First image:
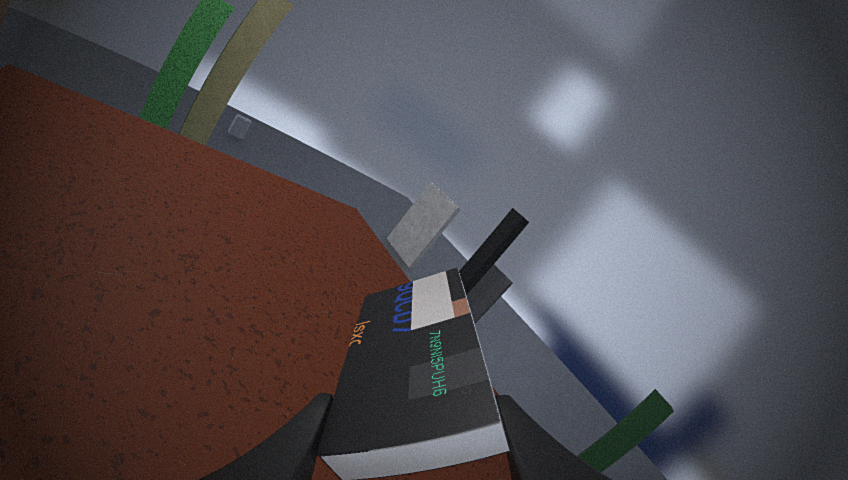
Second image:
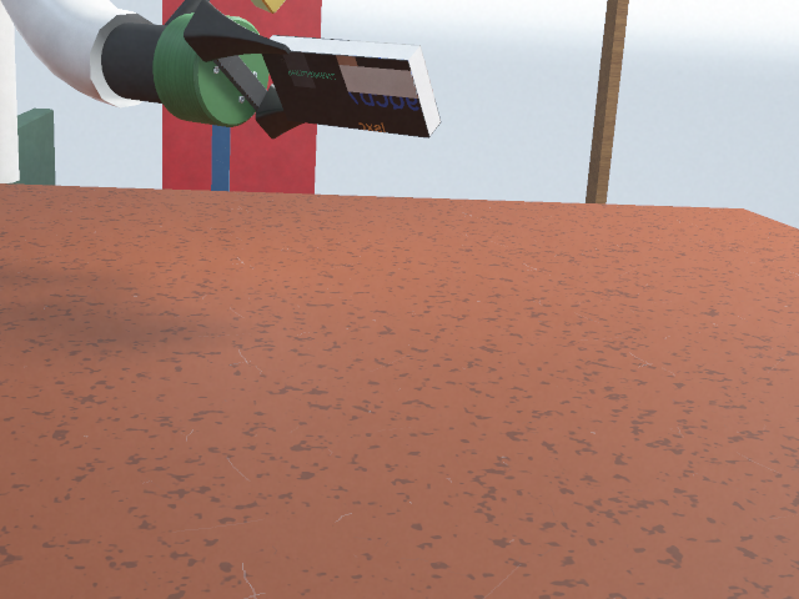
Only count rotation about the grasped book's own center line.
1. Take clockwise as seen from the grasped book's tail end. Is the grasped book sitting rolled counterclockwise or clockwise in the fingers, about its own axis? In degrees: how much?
19° counterclockwise
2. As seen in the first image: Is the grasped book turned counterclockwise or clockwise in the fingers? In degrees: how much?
19° counterclockwise
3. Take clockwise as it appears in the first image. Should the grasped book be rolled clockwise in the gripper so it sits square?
yes
